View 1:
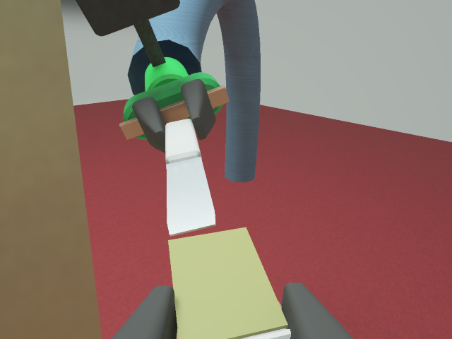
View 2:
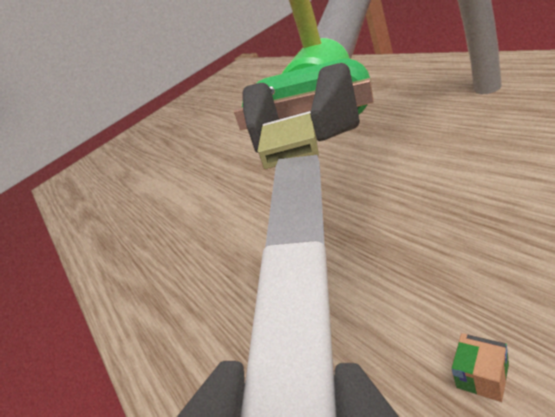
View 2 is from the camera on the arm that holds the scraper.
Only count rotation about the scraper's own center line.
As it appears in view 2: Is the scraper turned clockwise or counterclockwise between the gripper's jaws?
counterclockwise

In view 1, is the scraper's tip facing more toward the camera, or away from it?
toward

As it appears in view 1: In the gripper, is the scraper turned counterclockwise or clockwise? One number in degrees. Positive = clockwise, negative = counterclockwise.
8

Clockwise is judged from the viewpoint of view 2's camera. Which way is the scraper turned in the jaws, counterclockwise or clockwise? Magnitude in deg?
8° counterclockwise
